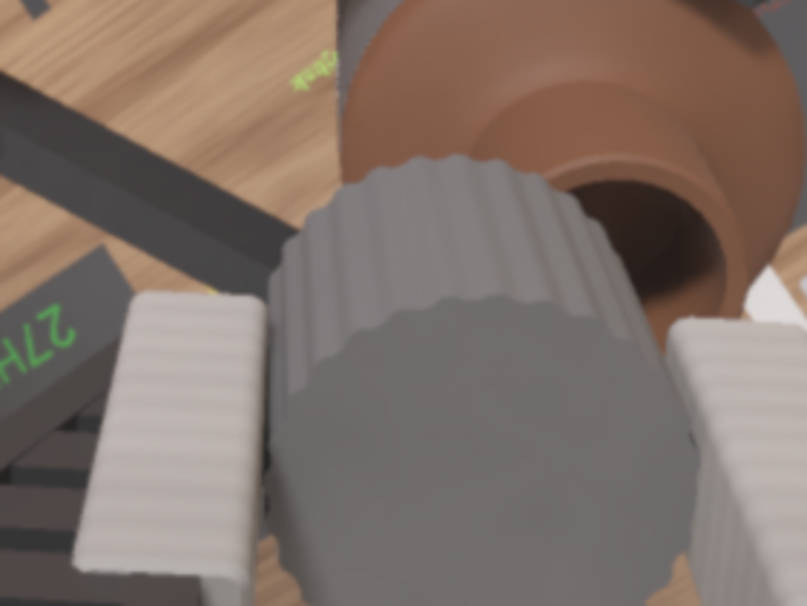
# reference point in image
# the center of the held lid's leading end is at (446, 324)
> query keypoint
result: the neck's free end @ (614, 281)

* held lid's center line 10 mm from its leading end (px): (462, 403)
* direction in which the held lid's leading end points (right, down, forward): [0.02, -0.26, 0.96]
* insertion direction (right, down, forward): [0.05, -0.26, 0.96]
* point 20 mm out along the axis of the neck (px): (669, 435)
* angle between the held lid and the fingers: 2°
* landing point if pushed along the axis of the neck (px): (437, 265)
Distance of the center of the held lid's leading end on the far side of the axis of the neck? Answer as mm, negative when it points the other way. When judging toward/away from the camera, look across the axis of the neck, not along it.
-4.4
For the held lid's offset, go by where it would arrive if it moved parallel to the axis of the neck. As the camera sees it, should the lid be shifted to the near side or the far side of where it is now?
the far side
